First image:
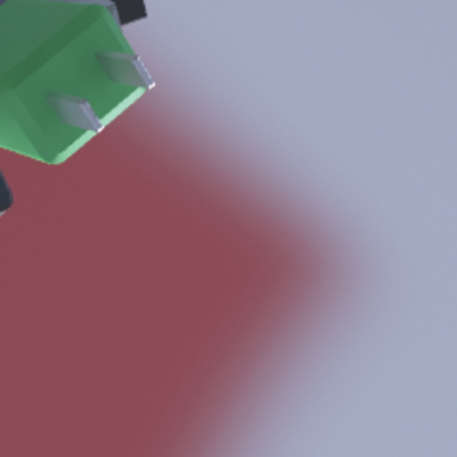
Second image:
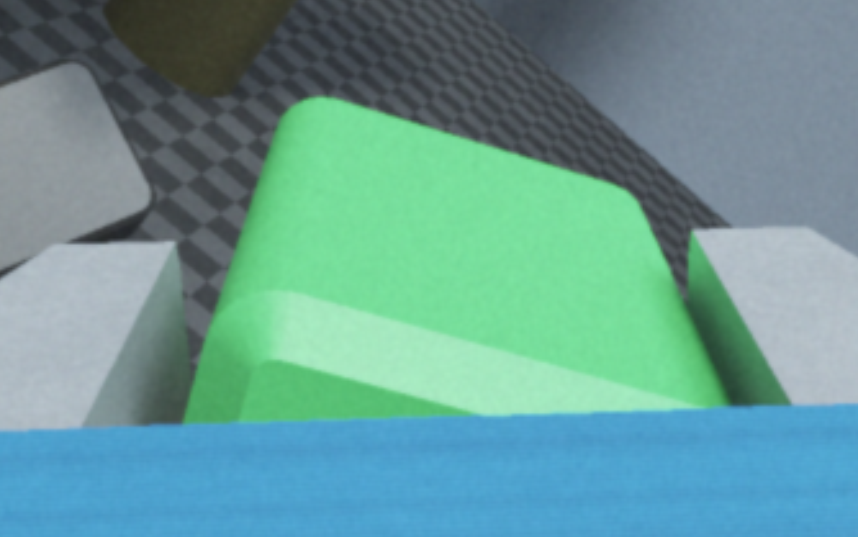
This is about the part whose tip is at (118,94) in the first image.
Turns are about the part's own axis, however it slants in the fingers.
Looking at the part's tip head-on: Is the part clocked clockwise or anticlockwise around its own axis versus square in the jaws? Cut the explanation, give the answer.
Anticlockwise
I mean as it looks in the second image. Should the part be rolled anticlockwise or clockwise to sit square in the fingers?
Anticlockwise
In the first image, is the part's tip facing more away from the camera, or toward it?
Toward
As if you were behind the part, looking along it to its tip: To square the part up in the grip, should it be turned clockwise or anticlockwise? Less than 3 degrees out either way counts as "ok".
Anticlockwise
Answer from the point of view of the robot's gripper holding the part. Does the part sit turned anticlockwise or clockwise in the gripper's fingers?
Clockwise
